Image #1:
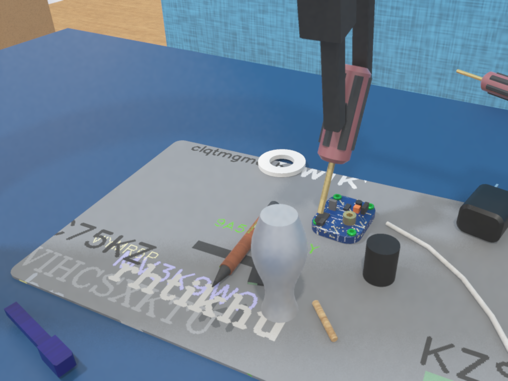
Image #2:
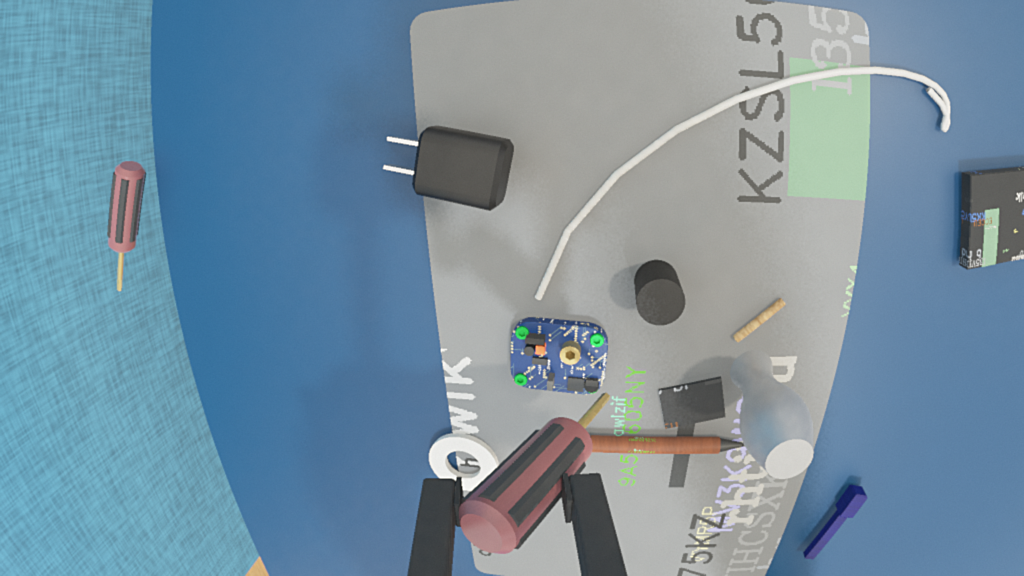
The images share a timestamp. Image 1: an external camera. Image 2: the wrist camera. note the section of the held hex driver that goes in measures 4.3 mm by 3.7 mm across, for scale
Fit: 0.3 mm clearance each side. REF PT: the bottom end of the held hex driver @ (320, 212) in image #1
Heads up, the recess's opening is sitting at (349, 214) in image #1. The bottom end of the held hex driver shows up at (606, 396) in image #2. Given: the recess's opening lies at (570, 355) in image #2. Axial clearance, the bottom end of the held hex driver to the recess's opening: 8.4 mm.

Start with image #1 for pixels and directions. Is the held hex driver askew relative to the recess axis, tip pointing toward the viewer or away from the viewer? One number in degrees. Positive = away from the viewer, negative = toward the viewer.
-19

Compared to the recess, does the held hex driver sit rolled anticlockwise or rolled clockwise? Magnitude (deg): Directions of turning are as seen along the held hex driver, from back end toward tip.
Can't tell exactly from this view: somewhere between 7° clockwise and 22° anticlockwise. I'd look again from closer, or from another side.

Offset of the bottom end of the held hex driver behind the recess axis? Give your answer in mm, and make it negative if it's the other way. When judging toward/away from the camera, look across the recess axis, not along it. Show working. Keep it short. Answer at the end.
Image #1: tip at (320, 212), recess at (349, 214)
Image #2: tip at (606, 396), recess at (570, 355)
Let g be the gap along the axis, d the offset away from image #1's camera, and s the offset to the right in image #1
s ≈ -20.2 mm
In image #1 it looks -0.7 mm out along the axis: 0.81 g + 0.59 d + 0.02 s = -0.7
In image #2 it looks 19.7 mm across the axis (right is positive): -0.89 d - 0.45 s = 19.7
Solving: g = 8.3 mm, d = -11.9 mm
So: -11.9

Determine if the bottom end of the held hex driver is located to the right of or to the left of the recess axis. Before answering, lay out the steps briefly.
Tip at (320, 212), recess at (349, 214)
Gap along the axis ≈ 8.4 mm
Pushed straight in, it lands at (319, 222)
Its miss has a component of 29.5 px to the left
Scale that way ≈ 1.46 px/mm
Offset = 29.5 / 1.46 = 20.2 mm
So: left
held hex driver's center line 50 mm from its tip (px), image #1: (337, 141)
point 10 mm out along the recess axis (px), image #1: (350, 203)
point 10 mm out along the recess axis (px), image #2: (567, 366)
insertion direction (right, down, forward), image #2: [0.20, -0.35, 0.92]
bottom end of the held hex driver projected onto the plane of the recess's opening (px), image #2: (606, 386)

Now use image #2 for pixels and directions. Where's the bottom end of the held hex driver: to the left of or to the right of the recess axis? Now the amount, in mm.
right, 18.6 mm

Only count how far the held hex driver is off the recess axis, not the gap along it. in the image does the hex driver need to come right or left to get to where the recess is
left
